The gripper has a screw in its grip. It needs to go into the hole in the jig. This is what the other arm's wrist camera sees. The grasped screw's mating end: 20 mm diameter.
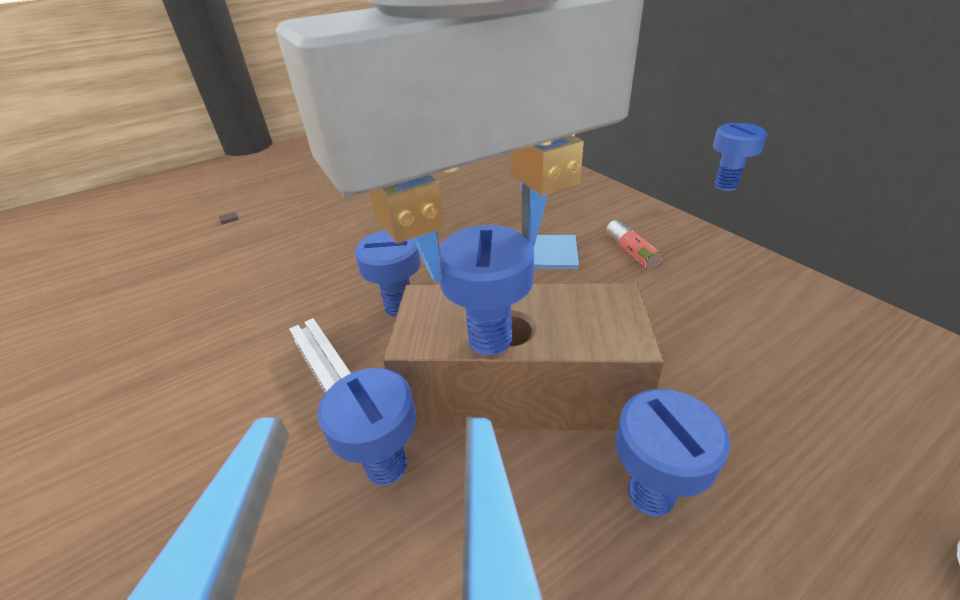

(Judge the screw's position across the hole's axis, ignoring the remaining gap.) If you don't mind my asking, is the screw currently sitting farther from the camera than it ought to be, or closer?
closer
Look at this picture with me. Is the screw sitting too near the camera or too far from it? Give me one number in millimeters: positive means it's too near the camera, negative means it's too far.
+8.3 mm
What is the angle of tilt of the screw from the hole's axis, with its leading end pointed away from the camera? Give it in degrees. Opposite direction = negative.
0
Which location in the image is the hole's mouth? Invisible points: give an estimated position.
(509, 327)
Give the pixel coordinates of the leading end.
(490, 340)
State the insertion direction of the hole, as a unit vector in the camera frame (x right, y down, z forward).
[0.06, 0.77, 0.63]
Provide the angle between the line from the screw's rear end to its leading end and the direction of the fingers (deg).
0
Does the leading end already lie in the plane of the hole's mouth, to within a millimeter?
Yes
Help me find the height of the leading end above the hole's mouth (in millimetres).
0.1
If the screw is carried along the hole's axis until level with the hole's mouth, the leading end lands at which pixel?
(490, 341)
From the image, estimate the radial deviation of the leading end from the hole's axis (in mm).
12.4
